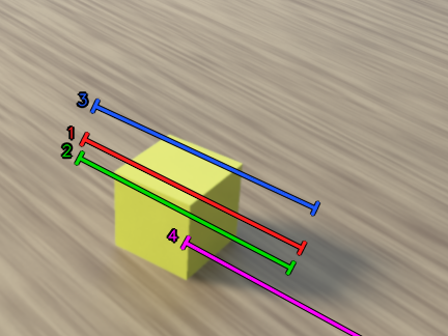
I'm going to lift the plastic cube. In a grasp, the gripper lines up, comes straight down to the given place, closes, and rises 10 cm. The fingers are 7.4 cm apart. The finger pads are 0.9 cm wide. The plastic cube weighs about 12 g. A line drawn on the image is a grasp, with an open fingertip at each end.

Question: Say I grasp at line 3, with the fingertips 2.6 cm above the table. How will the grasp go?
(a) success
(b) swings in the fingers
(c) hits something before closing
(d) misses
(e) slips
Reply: d
